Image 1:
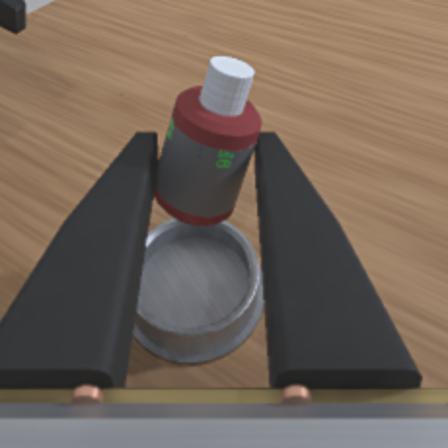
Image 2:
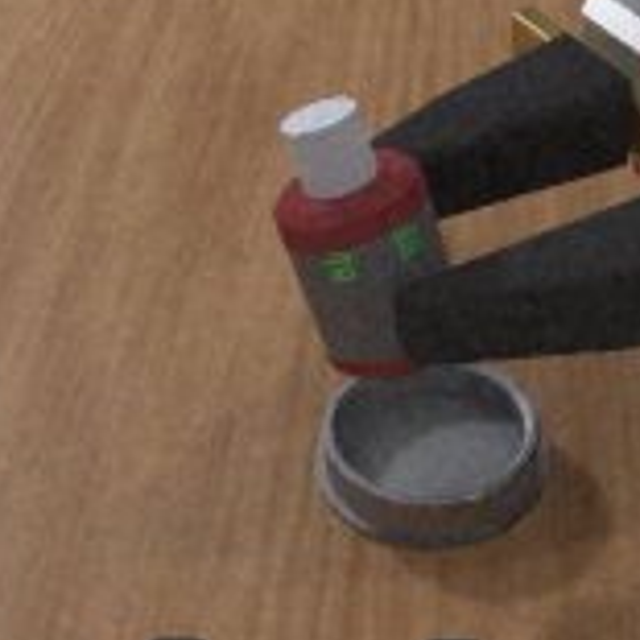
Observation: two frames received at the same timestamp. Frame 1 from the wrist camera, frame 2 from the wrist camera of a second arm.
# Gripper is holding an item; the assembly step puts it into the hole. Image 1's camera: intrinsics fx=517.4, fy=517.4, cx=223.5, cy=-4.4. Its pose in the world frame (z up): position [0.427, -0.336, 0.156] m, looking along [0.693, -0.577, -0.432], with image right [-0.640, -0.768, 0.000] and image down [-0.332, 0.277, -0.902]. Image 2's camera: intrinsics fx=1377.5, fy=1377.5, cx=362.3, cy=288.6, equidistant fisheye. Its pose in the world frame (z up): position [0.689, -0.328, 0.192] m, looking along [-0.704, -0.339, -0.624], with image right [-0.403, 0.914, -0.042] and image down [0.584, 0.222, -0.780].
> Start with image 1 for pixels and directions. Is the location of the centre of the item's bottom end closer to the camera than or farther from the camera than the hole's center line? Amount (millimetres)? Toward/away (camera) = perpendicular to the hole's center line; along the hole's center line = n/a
farther, 6 mm
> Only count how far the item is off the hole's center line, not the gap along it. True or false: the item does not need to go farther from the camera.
True
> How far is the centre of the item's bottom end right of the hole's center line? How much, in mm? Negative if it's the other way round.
0
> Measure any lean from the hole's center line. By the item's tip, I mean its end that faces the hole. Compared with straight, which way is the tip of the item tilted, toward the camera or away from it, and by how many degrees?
Toward the camera, 9°
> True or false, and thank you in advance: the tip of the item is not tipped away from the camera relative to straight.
True
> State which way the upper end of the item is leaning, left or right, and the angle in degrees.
Right, 16 degrees
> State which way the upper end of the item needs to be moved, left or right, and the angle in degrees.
Left, 16 degrees
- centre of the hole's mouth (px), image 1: (192, 267)
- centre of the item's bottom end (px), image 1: (192, 199)
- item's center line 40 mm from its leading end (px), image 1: (227, 83)
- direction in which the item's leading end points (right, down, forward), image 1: [-0.27, 0.93, 0.26]
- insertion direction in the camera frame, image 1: [0.00, 0.90, 0.43]
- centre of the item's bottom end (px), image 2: (400, 343)
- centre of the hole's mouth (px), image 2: (431, 422)
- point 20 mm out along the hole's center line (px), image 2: (430, 342)
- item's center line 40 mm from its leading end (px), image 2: (328, 143)
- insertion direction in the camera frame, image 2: [0.04, 0.78, 0.62]
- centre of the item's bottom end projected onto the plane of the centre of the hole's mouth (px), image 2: (403, 433)
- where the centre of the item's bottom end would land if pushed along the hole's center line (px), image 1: (193, 250)
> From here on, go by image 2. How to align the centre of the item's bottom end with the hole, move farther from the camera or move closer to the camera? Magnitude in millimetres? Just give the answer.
farther, 3 mm
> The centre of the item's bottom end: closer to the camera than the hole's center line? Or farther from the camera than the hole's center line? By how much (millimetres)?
closer, 3 mm
